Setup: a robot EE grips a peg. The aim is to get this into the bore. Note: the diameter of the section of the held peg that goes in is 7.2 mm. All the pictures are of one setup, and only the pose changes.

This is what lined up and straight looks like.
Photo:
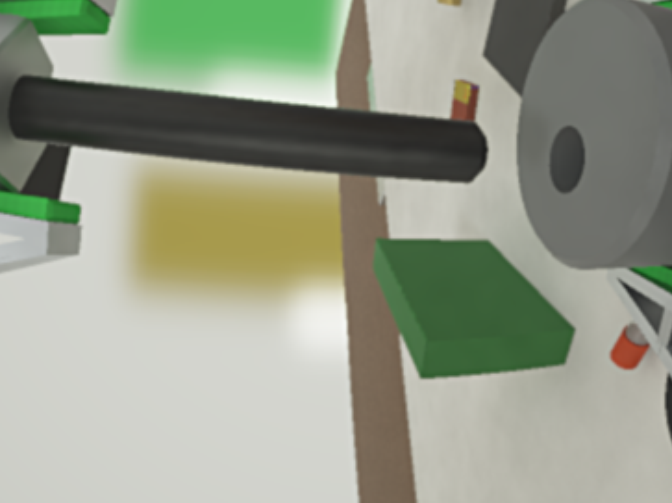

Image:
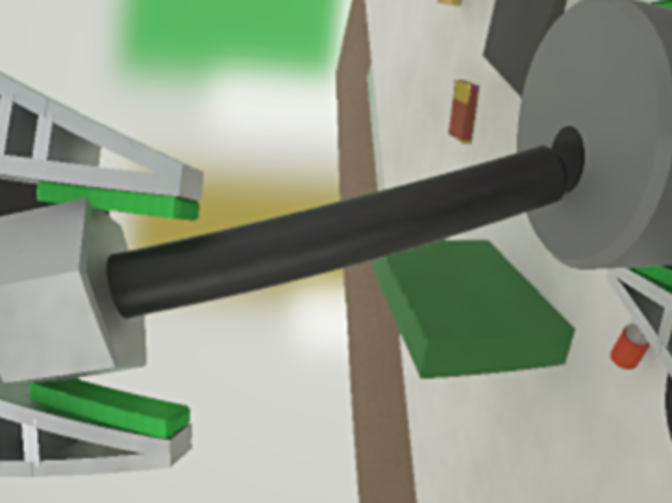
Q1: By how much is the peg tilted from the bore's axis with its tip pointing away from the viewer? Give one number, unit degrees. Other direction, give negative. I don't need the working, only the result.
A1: 1

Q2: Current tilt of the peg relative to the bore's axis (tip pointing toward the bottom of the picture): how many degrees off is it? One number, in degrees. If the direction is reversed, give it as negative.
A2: -18

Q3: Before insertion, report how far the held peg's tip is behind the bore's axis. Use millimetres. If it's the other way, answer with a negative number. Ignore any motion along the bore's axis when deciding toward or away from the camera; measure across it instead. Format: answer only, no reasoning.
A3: 0
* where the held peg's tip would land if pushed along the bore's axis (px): (564, 171)

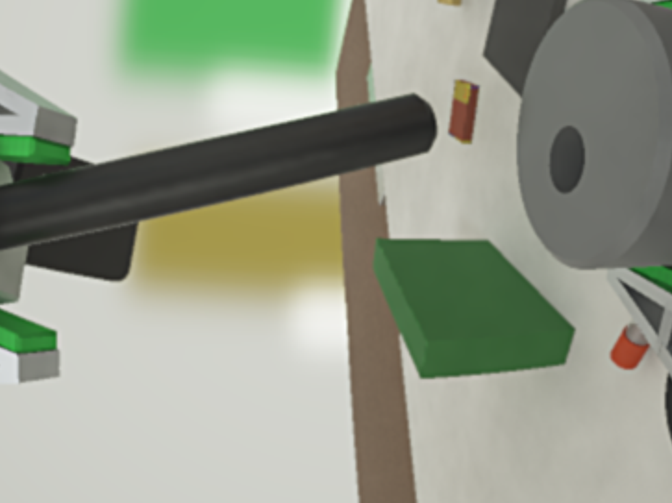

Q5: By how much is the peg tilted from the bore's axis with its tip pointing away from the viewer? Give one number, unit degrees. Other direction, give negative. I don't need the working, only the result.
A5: 4

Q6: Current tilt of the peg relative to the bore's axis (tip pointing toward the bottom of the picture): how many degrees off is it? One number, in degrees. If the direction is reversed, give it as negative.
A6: -18

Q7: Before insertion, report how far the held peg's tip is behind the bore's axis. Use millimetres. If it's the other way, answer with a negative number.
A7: 3
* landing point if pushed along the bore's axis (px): (557, 133)
